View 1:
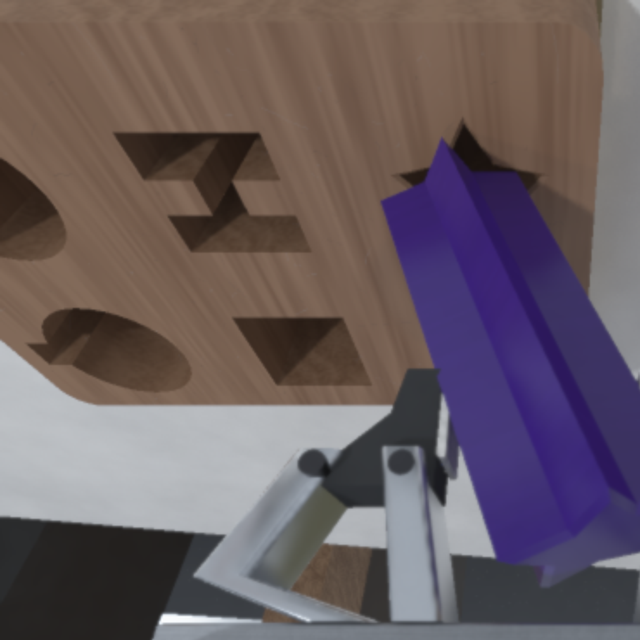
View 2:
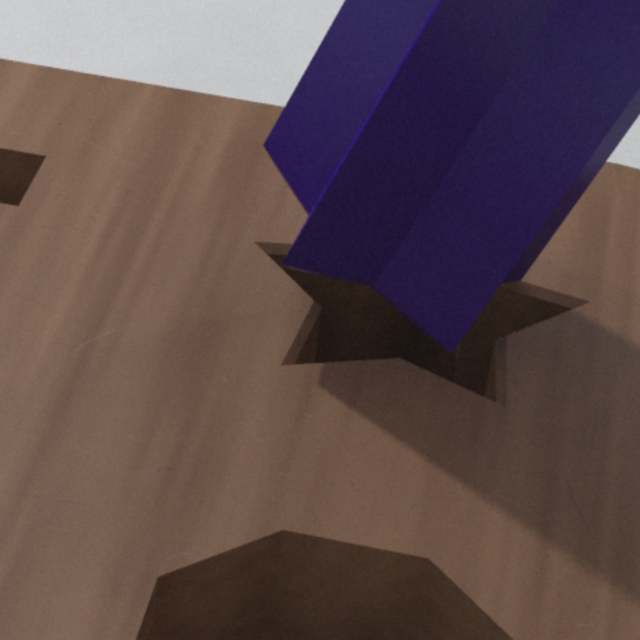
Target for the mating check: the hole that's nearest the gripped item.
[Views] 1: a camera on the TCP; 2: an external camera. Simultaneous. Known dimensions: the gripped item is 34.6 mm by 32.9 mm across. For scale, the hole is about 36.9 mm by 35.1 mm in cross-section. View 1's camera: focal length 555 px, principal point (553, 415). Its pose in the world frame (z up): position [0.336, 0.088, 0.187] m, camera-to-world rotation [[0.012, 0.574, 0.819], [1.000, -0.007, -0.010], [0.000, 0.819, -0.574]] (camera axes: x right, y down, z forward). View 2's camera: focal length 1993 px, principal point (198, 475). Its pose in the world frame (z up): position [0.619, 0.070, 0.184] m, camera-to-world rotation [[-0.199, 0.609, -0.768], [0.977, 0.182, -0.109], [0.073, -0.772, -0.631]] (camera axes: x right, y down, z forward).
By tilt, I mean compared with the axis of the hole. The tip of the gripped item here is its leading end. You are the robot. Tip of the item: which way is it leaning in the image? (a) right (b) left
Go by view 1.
b
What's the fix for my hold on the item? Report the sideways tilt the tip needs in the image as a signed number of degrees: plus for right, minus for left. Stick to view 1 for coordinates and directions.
19.9°
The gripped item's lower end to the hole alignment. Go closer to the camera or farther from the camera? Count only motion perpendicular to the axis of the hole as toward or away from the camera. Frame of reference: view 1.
farther
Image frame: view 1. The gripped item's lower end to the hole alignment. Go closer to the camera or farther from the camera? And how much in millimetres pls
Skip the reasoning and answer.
farther, 0.8 mm
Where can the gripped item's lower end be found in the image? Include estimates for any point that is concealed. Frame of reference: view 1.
(452, 203)
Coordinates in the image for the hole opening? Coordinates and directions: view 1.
(473, 198)
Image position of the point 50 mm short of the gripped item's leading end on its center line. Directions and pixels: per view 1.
(512, 339)
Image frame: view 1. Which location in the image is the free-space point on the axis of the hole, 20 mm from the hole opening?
(466, 246)
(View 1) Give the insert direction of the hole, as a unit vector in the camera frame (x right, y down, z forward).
[0.00, -0.82, 0.57]
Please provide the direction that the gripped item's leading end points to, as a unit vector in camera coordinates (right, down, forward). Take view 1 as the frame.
[-0.35, -0.77, 0.53]
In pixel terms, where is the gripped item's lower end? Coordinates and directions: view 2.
(381, 246)
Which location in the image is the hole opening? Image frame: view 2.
(413, 301)
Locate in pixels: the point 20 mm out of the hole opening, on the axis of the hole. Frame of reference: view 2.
(438, 151)
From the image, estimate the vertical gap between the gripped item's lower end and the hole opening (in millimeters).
5.3 mm
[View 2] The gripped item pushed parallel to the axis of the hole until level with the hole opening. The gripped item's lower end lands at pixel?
(375, 284)
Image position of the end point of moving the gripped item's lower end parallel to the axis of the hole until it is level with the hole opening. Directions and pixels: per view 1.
(454, 191)
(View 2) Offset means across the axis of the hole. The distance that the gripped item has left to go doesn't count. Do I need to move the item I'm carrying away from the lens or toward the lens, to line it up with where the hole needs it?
I need to move it toward the lens.
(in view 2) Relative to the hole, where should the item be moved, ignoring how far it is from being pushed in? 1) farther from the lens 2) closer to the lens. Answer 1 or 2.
2
